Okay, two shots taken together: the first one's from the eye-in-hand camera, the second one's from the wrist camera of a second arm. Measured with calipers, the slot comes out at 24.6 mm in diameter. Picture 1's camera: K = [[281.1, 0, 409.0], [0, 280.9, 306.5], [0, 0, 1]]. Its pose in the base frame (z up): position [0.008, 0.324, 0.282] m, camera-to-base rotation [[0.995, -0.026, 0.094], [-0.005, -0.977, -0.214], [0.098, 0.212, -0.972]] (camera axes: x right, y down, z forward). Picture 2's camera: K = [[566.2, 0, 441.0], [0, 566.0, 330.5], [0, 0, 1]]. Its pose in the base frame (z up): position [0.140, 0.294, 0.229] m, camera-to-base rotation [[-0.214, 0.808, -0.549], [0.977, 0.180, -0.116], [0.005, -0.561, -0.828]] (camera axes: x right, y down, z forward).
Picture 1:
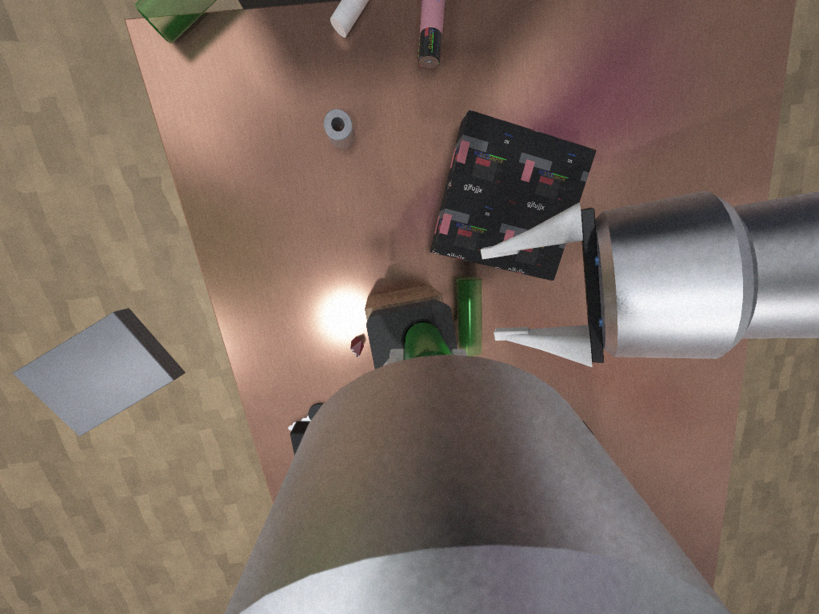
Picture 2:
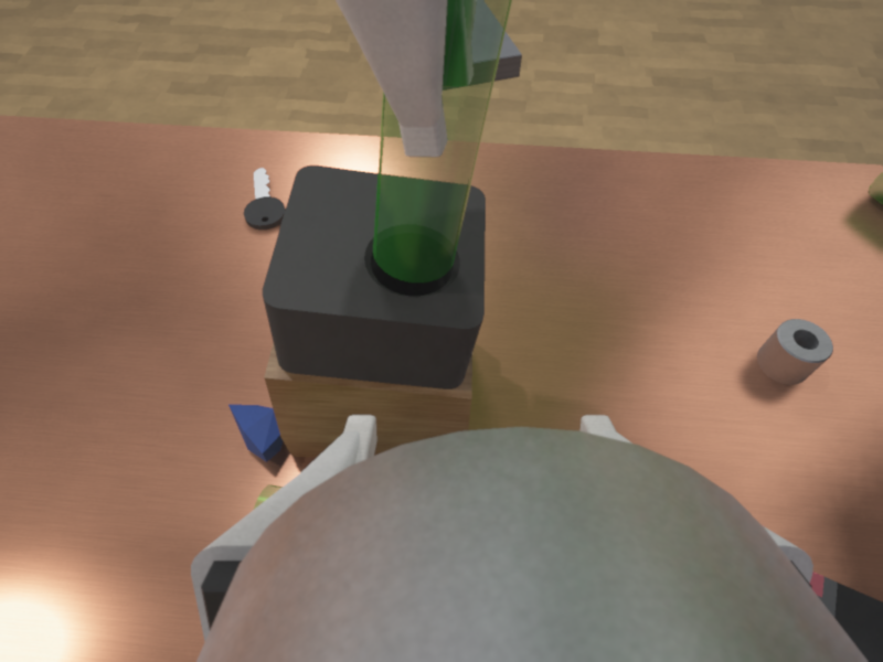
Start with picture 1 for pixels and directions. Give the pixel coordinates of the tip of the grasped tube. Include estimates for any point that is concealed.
(423, 339)
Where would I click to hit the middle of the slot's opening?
(422, 339)
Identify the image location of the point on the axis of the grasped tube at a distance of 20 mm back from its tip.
(424, 346)
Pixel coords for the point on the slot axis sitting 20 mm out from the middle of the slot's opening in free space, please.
(426, 346)
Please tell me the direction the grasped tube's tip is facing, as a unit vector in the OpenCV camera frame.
[0.00, -0.10, 1.00]
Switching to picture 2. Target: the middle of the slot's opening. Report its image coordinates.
(412, 259)
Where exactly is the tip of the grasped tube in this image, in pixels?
(413, 254)
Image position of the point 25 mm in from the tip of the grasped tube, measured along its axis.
(423, 185)
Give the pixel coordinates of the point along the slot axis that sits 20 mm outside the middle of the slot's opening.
(418, 209)
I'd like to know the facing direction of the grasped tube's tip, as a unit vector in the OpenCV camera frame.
[-0.14, 0.61, 0.78]
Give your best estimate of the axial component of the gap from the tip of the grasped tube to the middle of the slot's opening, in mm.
2.4
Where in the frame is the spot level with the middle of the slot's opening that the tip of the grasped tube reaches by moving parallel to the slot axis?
(413, 260)
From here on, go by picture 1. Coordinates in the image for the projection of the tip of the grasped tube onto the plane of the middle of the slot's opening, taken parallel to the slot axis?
(422, 339)
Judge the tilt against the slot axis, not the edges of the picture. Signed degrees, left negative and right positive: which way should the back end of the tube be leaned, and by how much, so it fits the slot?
+4.4°
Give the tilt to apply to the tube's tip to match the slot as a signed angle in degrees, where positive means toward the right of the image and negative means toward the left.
-4.4°
